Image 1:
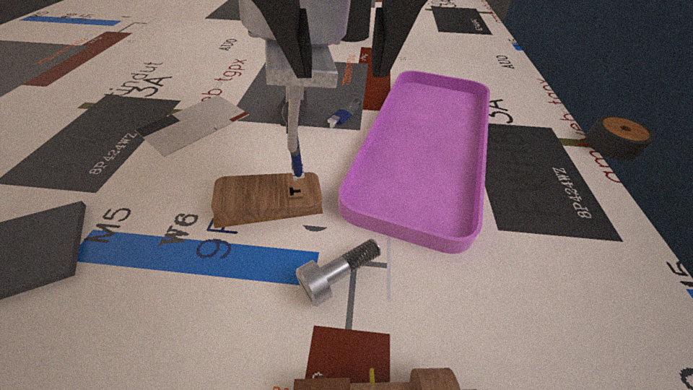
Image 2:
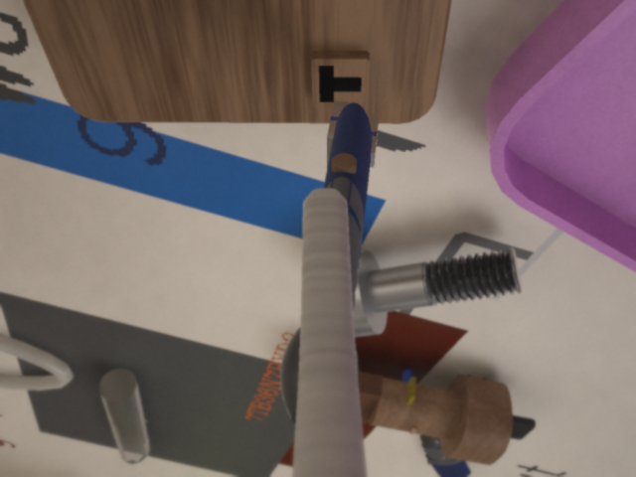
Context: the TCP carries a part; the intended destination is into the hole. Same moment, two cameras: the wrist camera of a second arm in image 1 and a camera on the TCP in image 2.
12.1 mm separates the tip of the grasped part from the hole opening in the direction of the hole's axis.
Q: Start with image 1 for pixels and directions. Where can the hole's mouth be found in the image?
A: (295, 191)
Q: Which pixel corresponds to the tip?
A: (298, 177)
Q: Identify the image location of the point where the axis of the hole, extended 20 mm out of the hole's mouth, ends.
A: (294, 169)
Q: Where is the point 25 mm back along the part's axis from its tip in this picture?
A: (294, 146)
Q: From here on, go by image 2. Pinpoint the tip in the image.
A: (356, 120)
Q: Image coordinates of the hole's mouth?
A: (340, 84)
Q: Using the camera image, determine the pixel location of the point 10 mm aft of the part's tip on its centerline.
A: (350, 158)
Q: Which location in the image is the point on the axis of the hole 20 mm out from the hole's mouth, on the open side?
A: (338, 156)
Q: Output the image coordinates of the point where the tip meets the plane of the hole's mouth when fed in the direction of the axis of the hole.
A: (355, 79)
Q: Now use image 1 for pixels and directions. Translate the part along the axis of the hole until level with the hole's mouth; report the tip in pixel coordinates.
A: (299, 189)
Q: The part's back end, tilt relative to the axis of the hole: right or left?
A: Left
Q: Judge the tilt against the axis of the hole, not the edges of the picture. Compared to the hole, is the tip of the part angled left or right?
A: Right.
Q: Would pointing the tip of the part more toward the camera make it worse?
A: Yes
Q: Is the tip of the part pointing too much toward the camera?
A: Yes
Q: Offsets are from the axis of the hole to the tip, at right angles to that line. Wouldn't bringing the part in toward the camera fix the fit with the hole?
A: Yes
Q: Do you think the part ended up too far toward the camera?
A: No
